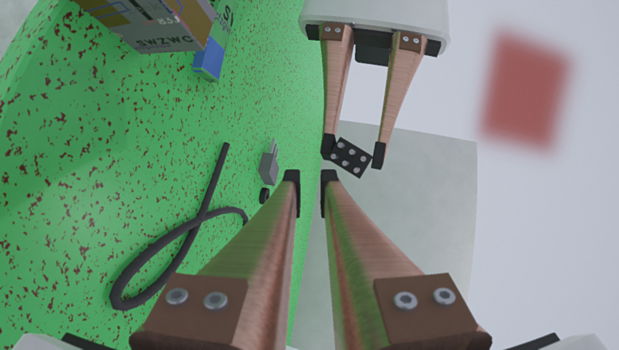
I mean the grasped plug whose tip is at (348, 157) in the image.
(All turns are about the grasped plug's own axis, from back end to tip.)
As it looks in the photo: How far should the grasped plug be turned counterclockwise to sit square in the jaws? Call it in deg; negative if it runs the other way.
21
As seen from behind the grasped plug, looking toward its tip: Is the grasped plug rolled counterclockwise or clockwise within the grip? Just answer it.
Counterclockwise
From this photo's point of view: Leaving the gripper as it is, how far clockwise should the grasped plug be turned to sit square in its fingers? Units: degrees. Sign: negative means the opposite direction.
-21
